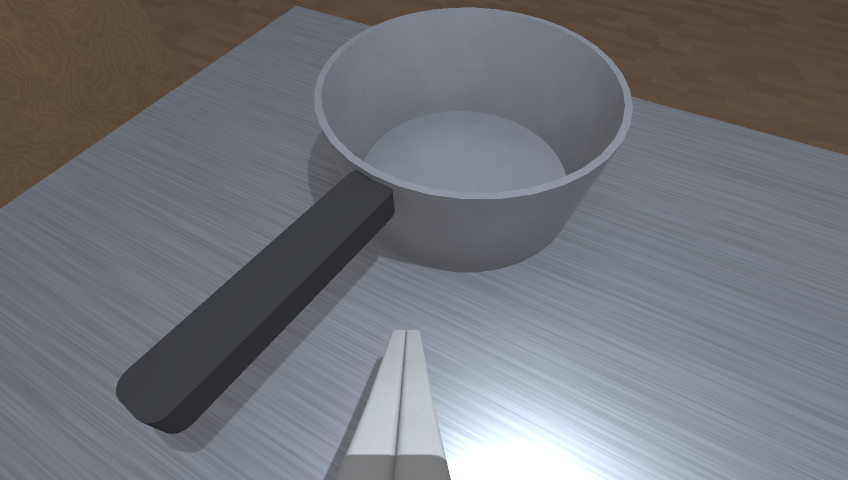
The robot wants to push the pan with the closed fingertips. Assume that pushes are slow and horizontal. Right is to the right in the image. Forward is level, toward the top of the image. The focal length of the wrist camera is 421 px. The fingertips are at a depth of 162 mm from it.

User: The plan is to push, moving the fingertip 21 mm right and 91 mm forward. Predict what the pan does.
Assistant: It slides along with almost no turn.

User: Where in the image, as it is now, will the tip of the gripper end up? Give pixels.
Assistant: [452, 168]

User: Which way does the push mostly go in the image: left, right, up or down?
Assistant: up

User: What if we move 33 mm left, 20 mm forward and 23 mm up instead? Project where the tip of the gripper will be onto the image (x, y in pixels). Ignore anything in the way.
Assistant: [316, 259]

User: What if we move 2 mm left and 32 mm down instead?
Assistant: [406, 364]

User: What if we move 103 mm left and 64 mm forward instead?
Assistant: [193, 211]

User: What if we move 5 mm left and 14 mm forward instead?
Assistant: [394, 303]

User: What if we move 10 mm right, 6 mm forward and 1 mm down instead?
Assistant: [432, 323]

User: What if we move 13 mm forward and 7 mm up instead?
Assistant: [406, 296]
